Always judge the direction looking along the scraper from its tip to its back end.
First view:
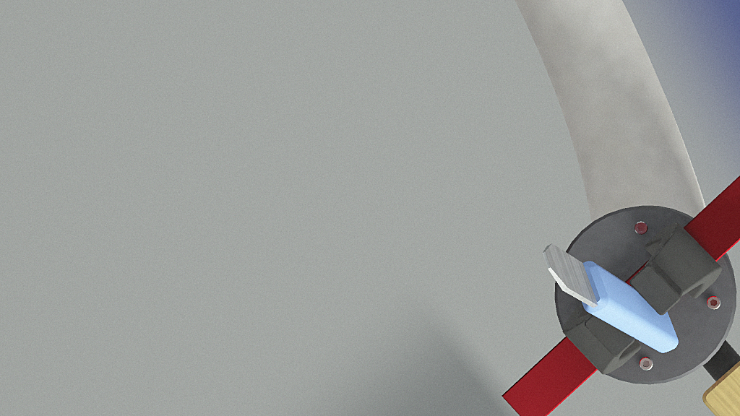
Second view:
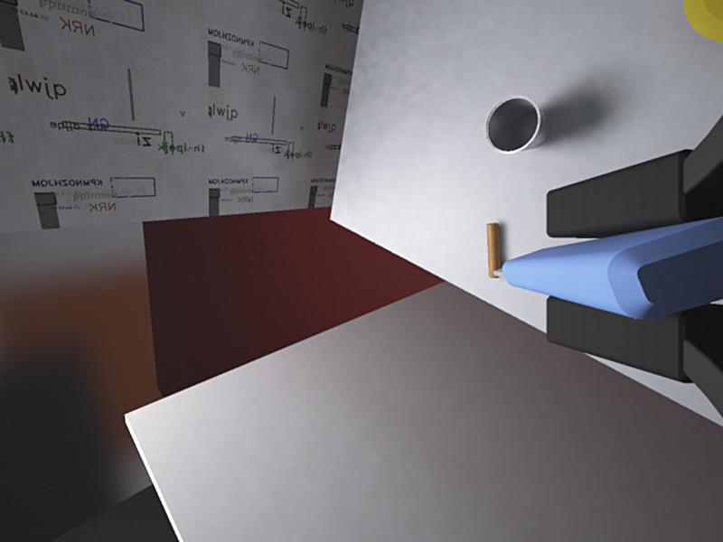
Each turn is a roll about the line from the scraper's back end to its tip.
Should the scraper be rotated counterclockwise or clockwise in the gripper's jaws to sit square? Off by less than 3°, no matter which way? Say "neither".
counterclockwise
